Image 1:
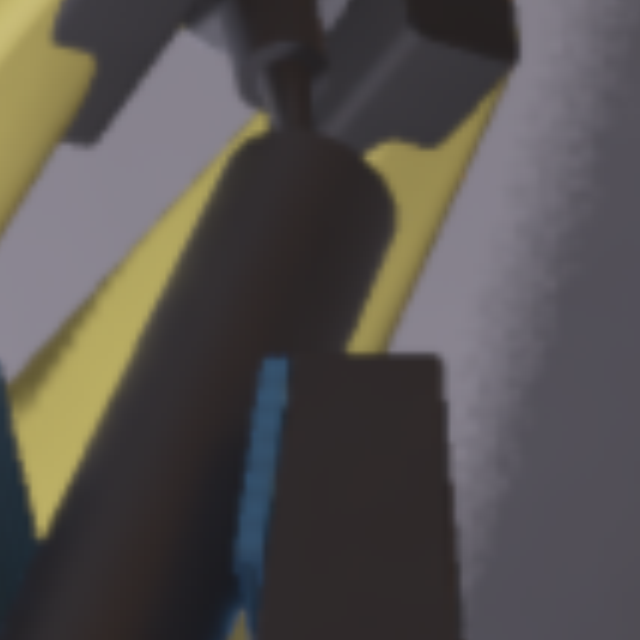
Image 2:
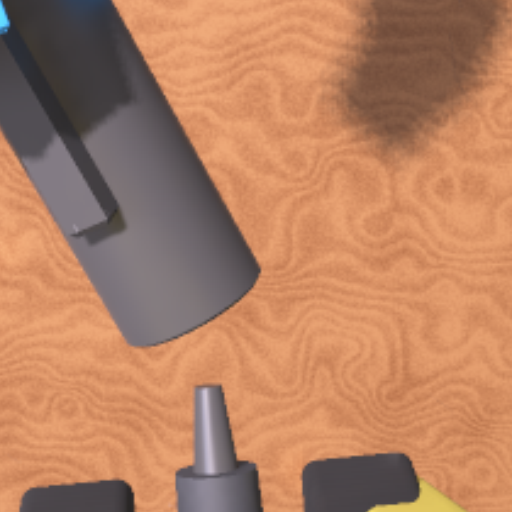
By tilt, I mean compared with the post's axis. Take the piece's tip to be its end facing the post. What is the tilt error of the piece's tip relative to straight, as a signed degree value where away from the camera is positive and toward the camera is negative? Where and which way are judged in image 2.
+10°
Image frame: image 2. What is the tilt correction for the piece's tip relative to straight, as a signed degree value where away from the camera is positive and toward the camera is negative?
-10°
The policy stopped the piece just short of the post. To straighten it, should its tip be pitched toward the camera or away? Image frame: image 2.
Its tip should be pitched toward the camera.
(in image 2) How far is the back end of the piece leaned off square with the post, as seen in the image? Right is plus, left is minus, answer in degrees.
-24°
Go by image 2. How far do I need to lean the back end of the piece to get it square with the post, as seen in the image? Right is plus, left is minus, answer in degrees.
24°
